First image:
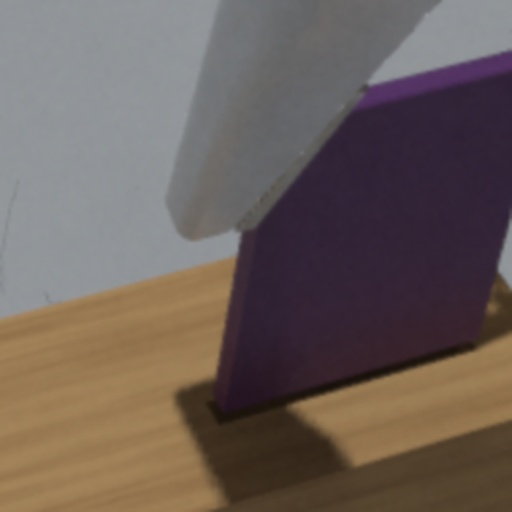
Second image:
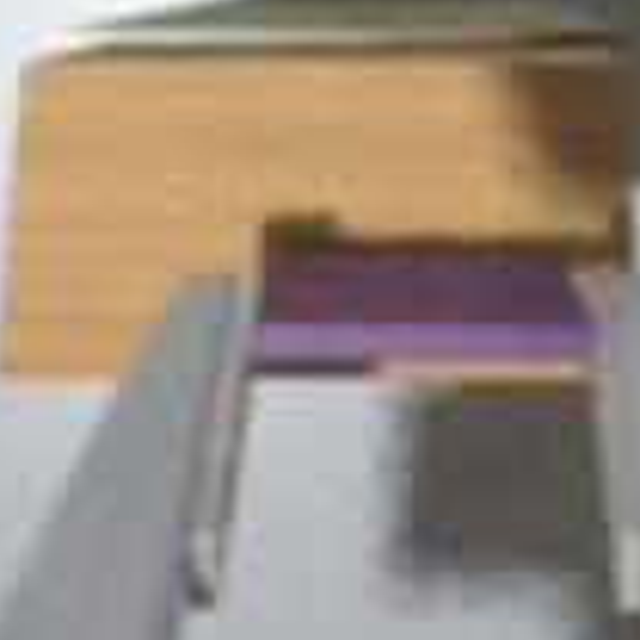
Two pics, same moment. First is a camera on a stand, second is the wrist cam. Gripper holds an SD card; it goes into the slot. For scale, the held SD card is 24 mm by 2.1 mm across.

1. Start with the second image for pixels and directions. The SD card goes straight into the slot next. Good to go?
Yes. It's lined up and straight, so slide it straight in.
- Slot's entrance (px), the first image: x=343, y=375
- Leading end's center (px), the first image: x=347, y=367
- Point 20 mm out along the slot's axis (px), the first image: x=382, y=206
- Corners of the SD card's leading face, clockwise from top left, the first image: x=212, y=395, x=465, y=322, x=478, y=340, x=223, y=414
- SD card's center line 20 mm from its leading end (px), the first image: x=385, y=196
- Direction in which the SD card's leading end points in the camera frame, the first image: [-0.06, 0.76, 0.65]
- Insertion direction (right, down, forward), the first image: [-0.06, 0.76, 0.65]
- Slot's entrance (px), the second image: x=424, y=259
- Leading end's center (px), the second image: x=424, y=264
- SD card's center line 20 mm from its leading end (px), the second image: x=422, y=308
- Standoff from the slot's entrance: 1.3 mm
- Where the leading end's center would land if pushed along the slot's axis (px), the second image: x=424, y=261
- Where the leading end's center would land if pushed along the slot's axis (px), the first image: x=344, y=377
